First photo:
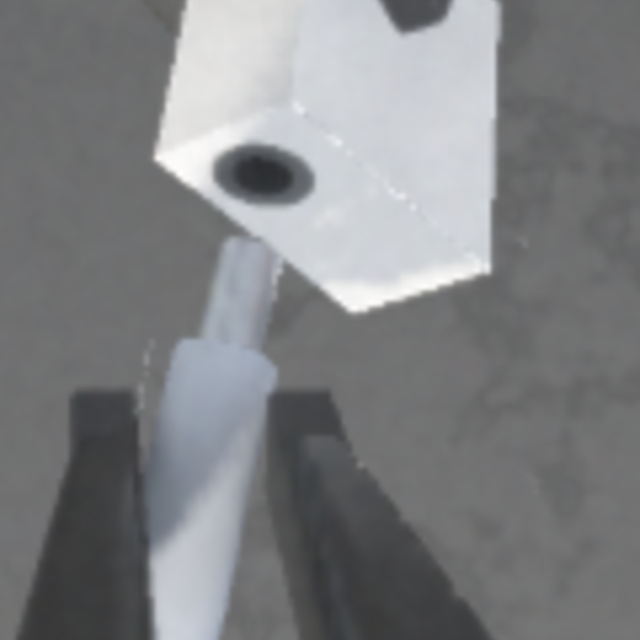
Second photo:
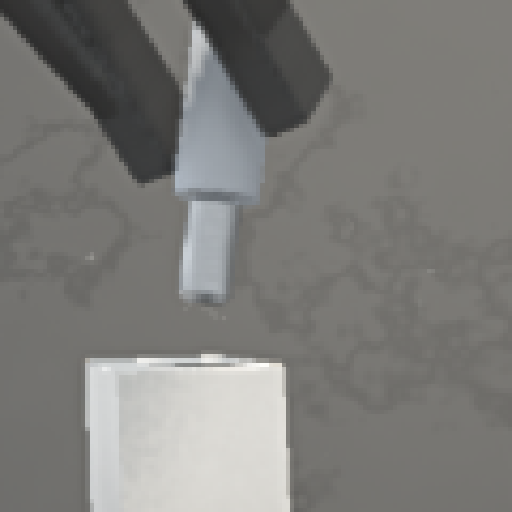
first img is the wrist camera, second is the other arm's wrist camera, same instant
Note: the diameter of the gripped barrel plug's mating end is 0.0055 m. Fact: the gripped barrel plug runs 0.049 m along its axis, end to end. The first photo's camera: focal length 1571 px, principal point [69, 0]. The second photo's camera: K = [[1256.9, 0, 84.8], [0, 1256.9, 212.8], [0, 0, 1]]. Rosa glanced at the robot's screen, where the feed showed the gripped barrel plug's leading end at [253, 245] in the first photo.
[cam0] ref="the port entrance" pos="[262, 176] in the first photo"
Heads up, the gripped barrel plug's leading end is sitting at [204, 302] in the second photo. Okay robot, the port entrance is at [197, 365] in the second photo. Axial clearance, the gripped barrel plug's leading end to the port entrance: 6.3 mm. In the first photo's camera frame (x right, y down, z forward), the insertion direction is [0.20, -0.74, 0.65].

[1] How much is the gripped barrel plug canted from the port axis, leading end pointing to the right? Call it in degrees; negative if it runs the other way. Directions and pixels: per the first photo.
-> 4
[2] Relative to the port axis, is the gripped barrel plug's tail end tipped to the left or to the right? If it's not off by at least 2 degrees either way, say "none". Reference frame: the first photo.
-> left
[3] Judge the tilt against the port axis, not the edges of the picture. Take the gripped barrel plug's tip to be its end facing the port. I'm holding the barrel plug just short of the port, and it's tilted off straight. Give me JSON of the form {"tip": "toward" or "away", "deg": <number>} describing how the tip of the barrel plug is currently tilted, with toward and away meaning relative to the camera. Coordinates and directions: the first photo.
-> {"tip": "toward", "deg": 9}
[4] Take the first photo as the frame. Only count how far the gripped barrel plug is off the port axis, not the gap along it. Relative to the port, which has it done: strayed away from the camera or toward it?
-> away
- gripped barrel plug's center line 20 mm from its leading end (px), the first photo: [201, 462]
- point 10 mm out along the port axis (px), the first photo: [248, 269]
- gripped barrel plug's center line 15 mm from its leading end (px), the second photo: [220, 160]
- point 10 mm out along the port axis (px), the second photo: [193, 266]
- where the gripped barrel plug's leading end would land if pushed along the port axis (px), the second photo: [206, 364]
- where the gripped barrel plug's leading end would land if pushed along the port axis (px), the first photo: [261, 187]
